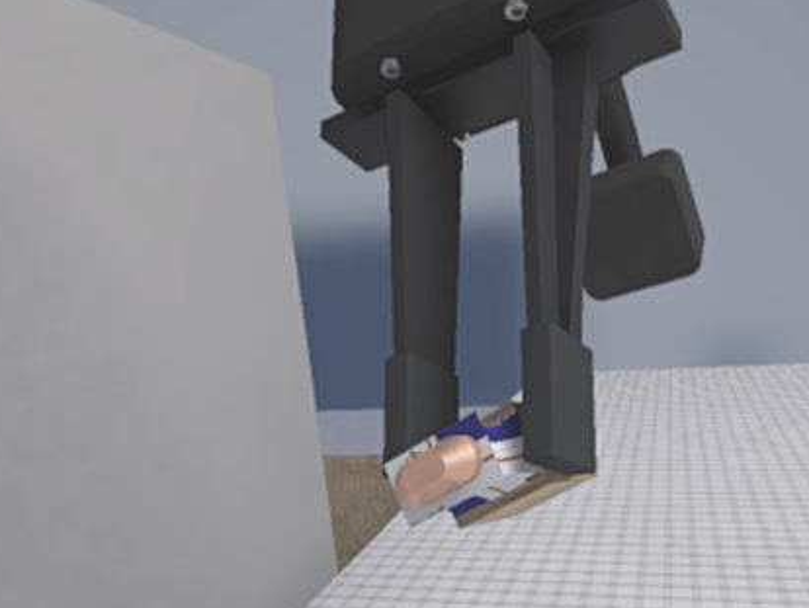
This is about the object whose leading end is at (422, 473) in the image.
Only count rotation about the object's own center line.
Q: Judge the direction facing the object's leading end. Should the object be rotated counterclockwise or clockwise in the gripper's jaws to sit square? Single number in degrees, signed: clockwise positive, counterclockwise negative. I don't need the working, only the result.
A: 19

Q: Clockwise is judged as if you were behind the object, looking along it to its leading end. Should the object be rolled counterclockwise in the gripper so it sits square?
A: yes

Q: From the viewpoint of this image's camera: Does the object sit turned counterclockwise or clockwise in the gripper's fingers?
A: counterclockwise
